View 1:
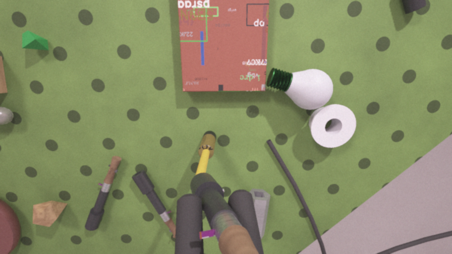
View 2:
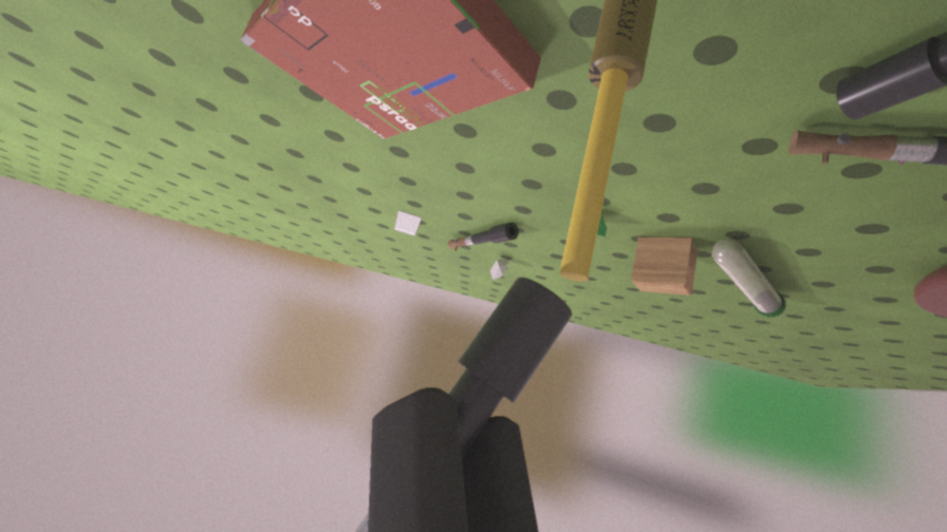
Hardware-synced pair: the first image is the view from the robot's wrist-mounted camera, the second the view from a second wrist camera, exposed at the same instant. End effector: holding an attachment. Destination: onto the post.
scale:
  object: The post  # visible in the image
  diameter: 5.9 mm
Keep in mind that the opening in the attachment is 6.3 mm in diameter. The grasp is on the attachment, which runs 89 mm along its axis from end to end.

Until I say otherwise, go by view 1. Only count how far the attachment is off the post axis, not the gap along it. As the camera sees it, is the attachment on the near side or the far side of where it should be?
the near side
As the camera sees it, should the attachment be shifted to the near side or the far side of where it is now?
the far side
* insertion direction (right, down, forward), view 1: [0.00, -0.26, 0.97]
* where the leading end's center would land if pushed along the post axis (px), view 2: [550, 270]
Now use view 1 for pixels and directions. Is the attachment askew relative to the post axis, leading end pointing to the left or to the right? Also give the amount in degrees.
10° left
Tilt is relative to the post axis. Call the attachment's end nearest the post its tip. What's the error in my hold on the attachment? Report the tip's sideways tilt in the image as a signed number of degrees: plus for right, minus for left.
-10°
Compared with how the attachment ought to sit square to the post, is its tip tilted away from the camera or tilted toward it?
Away from the camera
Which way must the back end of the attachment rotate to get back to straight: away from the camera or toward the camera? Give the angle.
Away from the camera, 19°
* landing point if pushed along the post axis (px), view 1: [203, 179]
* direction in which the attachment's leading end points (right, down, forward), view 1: [-0.25, 0.02, 0.97]
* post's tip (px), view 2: [573, 276]
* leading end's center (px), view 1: [202, 184]
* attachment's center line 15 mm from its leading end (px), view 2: [503, 356]
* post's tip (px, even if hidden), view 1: [197, 185]
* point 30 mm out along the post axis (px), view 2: [543, 423]
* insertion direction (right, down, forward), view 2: [0.25, -0.94, 0.24]
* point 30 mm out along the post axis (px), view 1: [189, 221]
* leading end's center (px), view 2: [544, 296]
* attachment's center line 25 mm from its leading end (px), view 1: [210, 199]
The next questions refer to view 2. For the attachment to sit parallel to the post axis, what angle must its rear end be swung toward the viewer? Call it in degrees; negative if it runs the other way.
-3
